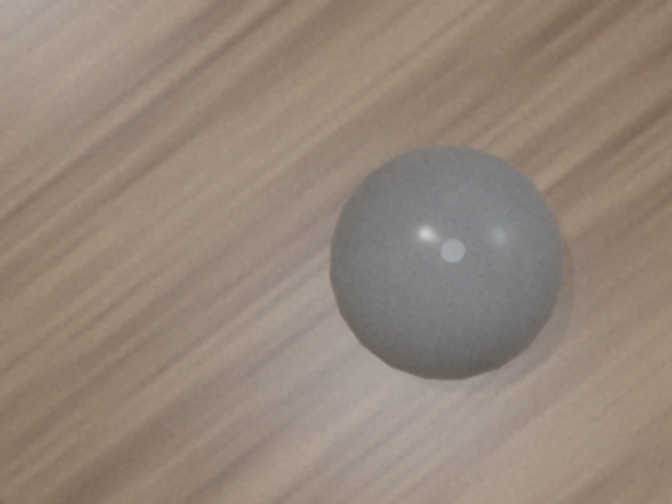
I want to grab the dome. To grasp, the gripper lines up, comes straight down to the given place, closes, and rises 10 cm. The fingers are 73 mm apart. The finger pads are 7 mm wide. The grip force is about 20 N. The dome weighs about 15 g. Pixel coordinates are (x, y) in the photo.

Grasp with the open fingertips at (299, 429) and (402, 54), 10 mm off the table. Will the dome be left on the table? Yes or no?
Yes
